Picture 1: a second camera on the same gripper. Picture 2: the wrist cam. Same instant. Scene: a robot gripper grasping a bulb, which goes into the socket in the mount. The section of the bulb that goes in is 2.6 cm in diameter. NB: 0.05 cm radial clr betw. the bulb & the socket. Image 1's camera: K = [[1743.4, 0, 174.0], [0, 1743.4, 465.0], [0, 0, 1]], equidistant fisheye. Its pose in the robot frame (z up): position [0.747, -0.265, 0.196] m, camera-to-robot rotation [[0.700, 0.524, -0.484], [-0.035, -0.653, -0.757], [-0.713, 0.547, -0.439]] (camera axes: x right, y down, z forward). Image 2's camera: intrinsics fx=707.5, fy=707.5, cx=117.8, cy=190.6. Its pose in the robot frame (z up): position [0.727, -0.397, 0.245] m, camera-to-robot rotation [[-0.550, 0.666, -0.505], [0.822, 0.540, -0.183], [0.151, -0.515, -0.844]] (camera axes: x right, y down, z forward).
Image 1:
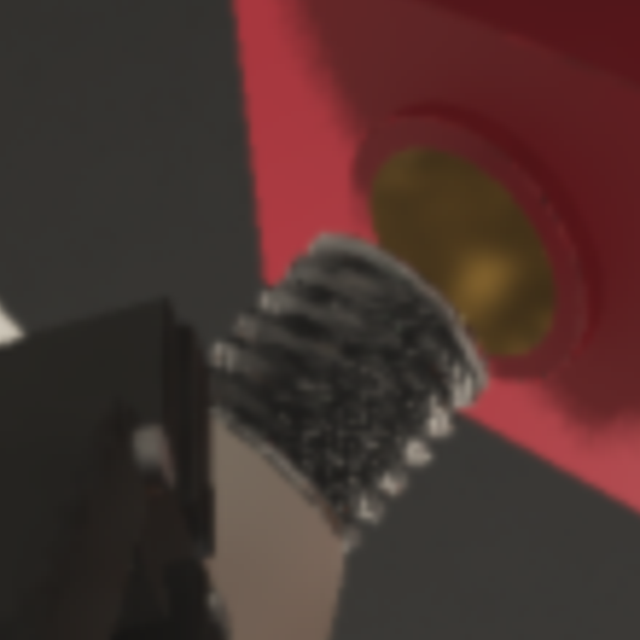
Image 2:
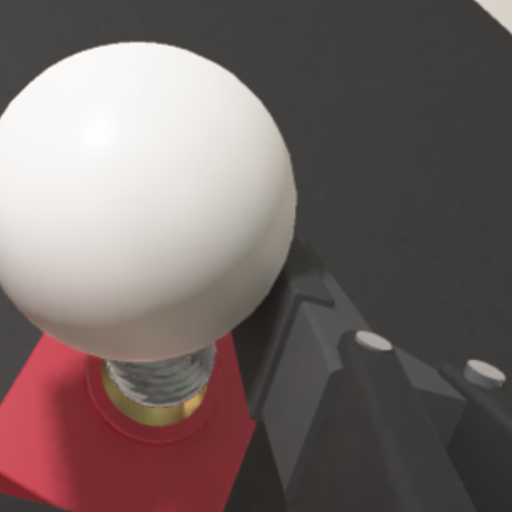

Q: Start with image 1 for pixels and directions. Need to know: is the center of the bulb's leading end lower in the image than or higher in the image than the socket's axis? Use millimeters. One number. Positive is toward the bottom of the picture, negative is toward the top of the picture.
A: 1.0

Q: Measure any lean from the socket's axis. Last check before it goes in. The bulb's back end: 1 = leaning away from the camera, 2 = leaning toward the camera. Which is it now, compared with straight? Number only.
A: 1

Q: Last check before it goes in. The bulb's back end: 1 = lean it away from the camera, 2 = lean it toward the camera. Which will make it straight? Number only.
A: 2

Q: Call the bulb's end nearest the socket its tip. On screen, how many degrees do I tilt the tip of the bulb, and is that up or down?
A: 10.2°, down
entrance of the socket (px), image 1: (459, 254)
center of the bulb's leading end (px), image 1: (403, 309)
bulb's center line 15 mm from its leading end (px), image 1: (316, 408)
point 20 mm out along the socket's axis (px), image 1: (343, 344)
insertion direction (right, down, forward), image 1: [0.71, -0.55, 0.44]
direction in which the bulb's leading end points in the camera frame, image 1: [0.66, -0.73, 0.19]
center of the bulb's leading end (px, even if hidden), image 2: (160, 358)
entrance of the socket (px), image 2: (155, 370)
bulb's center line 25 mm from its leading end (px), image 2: (151, 302)
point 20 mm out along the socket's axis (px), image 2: (172, 343)
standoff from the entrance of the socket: 11.1 mm
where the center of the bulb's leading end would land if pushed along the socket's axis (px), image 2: (151, 372)
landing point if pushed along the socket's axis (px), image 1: (466, 260)

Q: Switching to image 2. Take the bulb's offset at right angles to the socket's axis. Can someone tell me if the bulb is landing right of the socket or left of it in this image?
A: It's landing left of it.

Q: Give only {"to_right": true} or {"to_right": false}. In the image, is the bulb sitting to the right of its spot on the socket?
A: {"to_right": false}

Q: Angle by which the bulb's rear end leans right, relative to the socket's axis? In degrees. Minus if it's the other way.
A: -15.5

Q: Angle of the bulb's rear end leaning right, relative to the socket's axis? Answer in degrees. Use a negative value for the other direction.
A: -15.5
